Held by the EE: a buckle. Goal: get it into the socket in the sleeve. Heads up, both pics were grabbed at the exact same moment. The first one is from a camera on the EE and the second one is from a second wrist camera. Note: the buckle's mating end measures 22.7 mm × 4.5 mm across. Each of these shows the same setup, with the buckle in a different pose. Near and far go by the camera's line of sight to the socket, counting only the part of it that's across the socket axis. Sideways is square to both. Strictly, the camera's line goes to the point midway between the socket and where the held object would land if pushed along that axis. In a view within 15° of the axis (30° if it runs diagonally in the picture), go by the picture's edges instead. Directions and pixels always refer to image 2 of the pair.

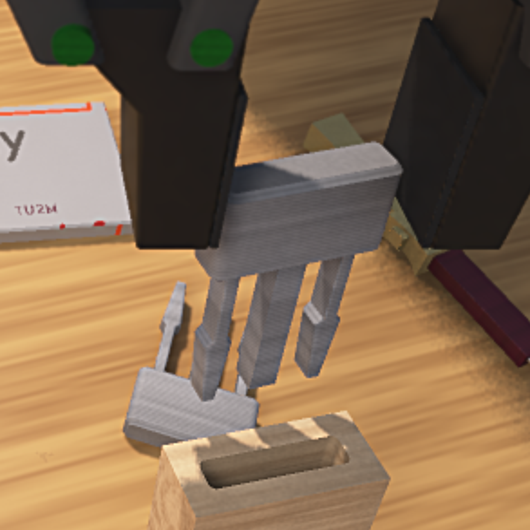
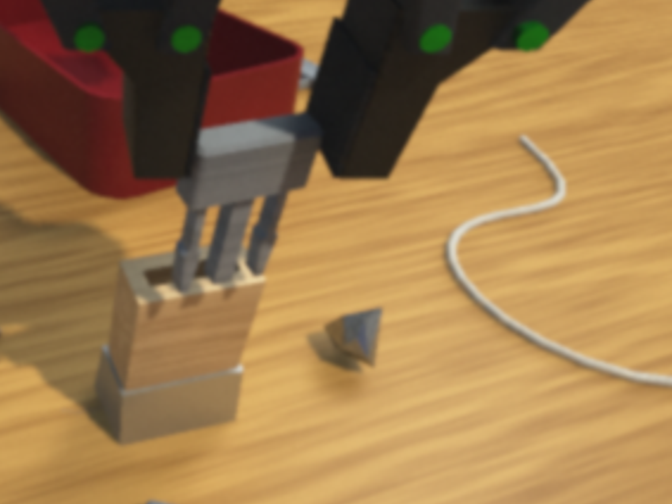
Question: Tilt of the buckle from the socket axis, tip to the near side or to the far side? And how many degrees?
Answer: 0°

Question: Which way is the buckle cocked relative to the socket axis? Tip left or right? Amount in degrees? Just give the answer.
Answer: 0°

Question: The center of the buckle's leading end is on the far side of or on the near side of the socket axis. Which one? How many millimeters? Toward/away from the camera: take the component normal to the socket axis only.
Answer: Near side, 8.1 mm

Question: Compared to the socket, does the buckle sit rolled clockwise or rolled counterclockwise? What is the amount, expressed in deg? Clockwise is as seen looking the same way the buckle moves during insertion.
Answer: Counterclockwise, 2°
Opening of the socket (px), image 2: (191, 270)

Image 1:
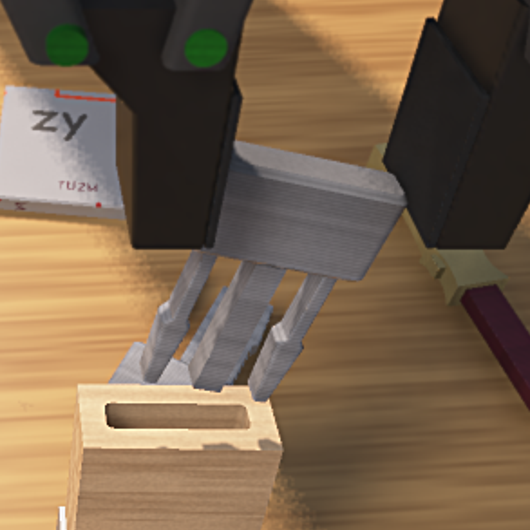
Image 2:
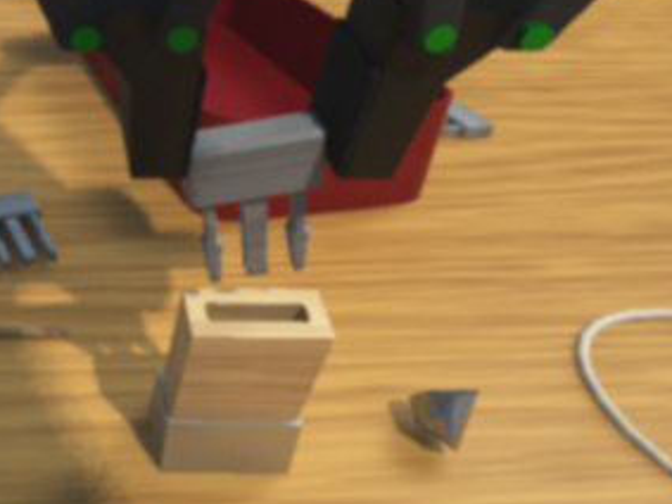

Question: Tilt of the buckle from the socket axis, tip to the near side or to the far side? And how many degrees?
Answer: Far side, 8°

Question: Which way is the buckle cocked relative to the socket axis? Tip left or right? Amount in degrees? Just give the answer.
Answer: Right, 11°

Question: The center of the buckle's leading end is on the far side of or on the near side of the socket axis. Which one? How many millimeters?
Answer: Far side, 1.9 mm

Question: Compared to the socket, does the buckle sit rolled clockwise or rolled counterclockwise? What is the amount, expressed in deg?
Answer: Counterclockwise, 1°
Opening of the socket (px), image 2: (256, 312)

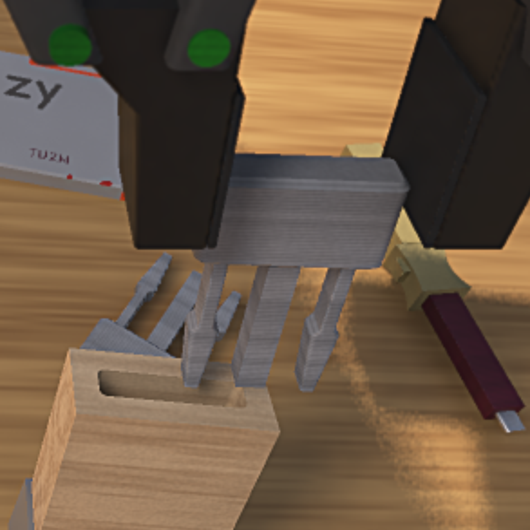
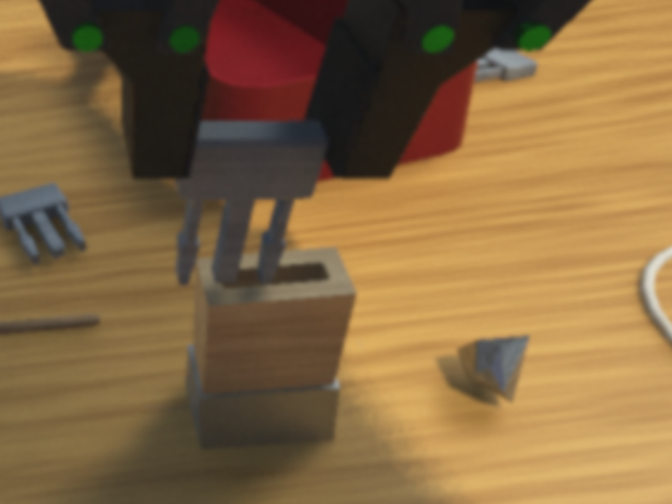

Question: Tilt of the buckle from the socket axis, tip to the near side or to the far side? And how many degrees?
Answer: Near side, 2°

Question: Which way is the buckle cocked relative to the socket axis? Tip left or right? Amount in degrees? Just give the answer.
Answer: Left, 5°

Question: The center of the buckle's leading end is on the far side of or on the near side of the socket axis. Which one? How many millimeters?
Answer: Near side, 4.8 mm

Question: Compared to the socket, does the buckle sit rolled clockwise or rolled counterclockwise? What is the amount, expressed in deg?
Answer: Clockwise, 1°
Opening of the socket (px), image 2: (273, 275)

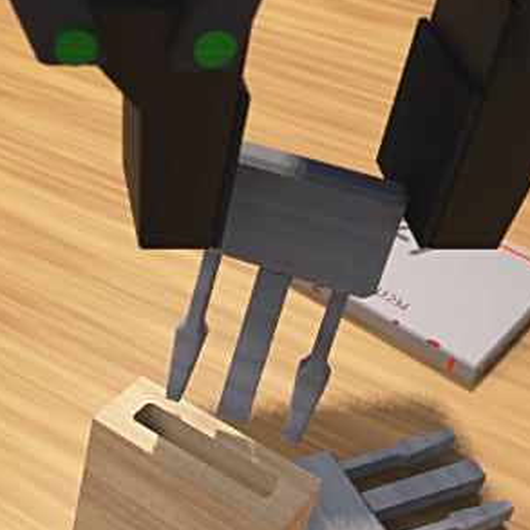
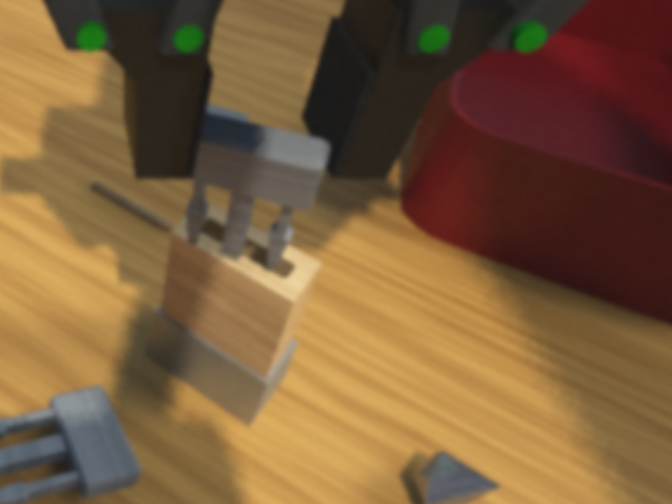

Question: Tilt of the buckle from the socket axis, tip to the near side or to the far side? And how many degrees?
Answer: Far side, 8°

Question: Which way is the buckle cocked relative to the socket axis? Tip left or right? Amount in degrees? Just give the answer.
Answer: Right, 1°

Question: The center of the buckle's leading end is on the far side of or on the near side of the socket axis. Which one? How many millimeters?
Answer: Near side, 4.6 mm

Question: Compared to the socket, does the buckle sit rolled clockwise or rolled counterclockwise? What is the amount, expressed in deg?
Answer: Counterclockwise, 16°
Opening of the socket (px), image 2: (245, 246)

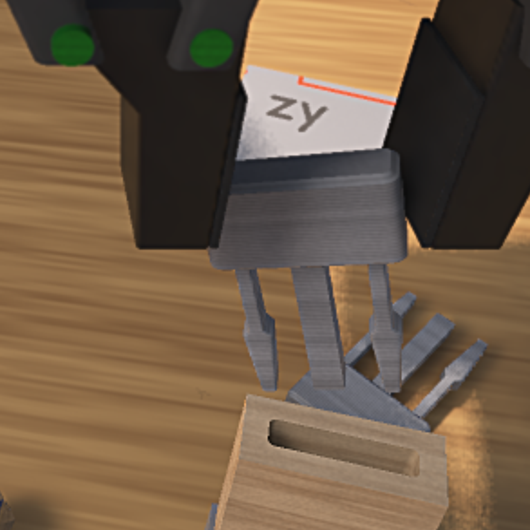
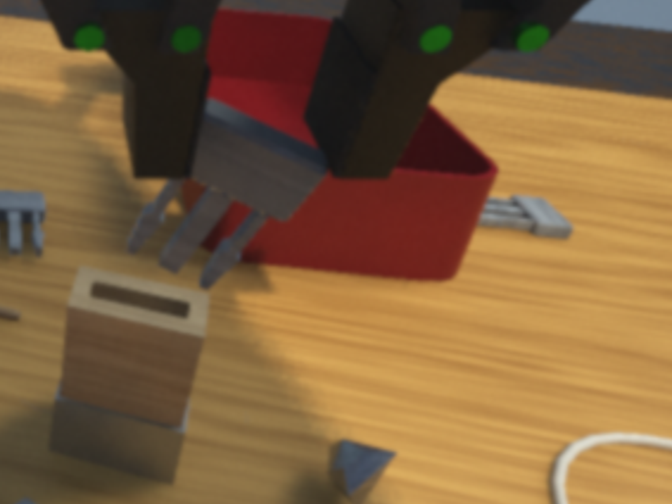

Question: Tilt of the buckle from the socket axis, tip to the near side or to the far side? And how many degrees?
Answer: Far side, 1°

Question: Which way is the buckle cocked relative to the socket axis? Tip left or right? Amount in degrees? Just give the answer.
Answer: Left, 19°

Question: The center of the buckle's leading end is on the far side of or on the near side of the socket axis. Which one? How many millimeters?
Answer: Near side, 1.1 mm

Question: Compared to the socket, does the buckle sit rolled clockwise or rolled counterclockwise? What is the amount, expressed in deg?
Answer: 0°
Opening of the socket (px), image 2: (139, 299)
